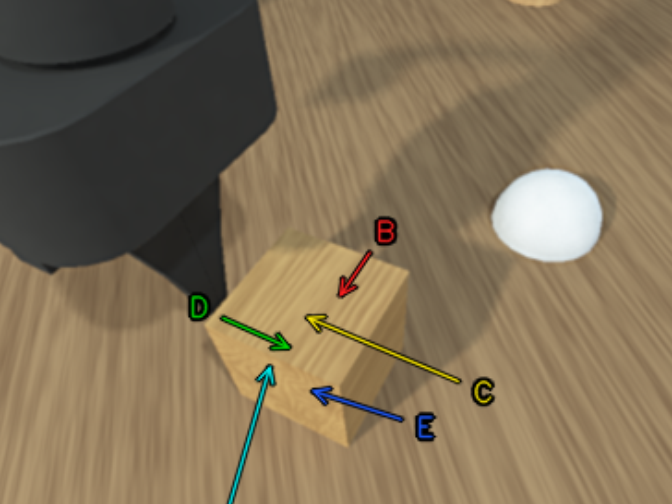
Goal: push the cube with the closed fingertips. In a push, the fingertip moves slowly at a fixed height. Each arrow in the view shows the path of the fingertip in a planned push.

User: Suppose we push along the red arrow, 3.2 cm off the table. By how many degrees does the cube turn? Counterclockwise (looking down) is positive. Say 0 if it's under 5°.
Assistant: 0
